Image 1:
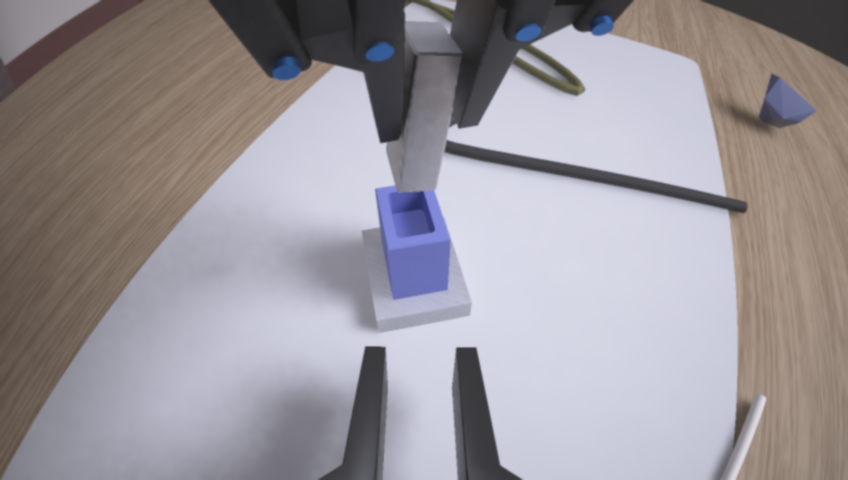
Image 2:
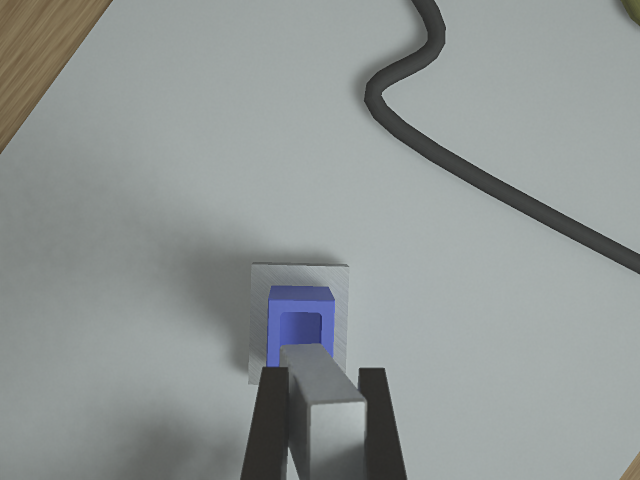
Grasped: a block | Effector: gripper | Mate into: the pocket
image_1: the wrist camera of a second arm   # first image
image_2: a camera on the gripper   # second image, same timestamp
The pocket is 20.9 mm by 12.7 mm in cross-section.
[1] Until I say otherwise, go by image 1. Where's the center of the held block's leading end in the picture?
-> (409, 169)
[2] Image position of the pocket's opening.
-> (410, 211)
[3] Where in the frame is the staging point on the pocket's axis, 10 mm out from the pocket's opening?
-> (409, 190)
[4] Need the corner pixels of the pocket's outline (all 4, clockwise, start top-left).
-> (386, 193), (422, 187), (436, 232), (397, 238)
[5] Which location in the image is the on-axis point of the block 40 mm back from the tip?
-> (429, 43)
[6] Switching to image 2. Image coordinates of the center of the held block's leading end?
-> (300, 380)
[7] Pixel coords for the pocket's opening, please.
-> (300, 346)
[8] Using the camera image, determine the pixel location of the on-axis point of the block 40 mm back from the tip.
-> (334, 447)
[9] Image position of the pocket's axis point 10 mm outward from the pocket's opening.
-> (300, 355)
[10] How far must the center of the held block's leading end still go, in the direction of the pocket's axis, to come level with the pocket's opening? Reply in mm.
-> 22 mm
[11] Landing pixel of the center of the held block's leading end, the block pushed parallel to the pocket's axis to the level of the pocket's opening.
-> (299, 358)
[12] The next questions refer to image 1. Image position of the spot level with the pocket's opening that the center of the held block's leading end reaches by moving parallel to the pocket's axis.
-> (412, 219)
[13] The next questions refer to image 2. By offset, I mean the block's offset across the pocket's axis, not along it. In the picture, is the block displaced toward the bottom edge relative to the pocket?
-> Yes
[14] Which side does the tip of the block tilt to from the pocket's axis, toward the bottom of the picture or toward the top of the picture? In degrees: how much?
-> 0°
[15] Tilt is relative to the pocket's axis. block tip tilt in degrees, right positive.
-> -8
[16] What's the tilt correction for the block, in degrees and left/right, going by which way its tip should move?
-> 8° right
